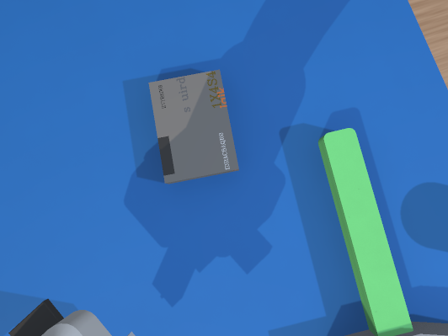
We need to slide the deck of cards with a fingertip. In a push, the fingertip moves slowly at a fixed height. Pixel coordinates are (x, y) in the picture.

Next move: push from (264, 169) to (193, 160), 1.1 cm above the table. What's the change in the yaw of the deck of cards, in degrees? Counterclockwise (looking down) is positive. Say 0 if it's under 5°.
-40
